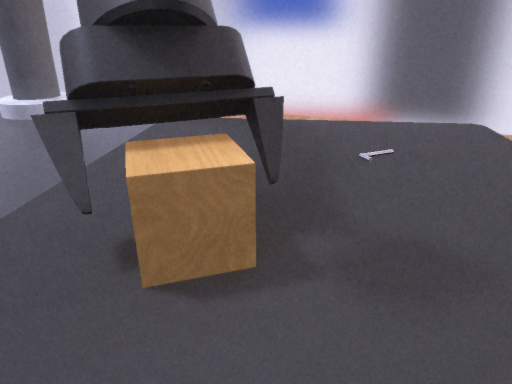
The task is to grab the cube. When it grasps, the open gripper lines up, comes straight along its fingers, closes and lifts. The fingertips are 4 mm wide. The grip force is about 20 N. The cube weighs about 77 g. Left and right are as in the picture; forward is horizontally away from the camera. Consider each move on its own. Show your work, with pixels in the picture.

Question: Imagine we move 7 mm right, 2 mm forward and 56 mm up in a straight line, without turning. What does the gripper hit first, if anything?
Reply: Path of the gripper's tip: (188, 196) to (195, 75)
Height above the table: 27 mm to 83 mm
Nothing is in the way.
Answer: Nothing

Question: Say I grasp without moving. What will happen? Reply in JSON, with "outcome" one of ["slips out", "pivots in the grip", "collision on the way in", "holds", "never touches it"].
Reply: Open fingertips: (91, 212) and (270, 183)
Their height above the table: 27 mm
Way in: clear.
The fingers overlap it by 32 mm from their tips.
Width at the pads: 51 mm
Once gripped, the pads press on it head-on.
Weight: about 77 g
Center of mass: (188, 202)
The pads can hold that.
Answer: {"outcome": "holds"}
